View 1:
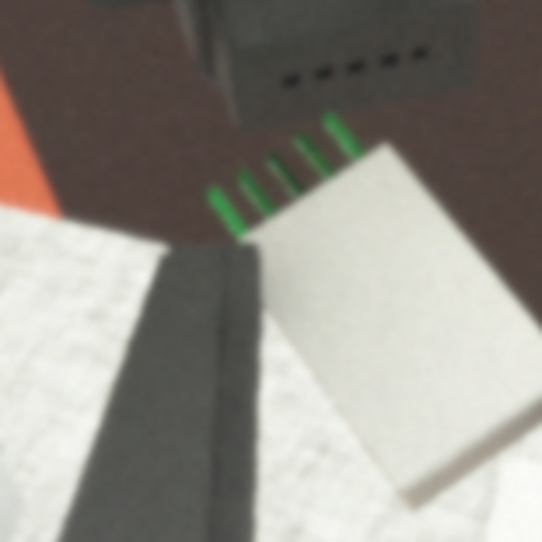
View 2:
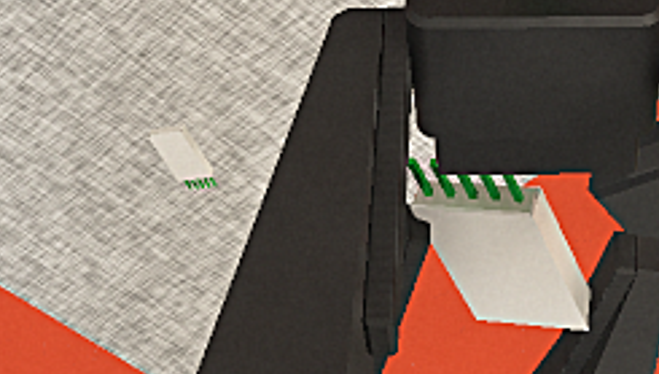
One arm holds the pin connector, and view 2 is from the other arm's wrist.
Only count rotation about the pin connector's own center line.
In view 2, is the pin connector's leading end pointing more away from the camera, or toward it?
toward
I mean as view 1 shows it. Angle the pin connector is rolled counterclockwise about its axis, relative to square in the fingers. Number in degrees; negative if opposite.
15
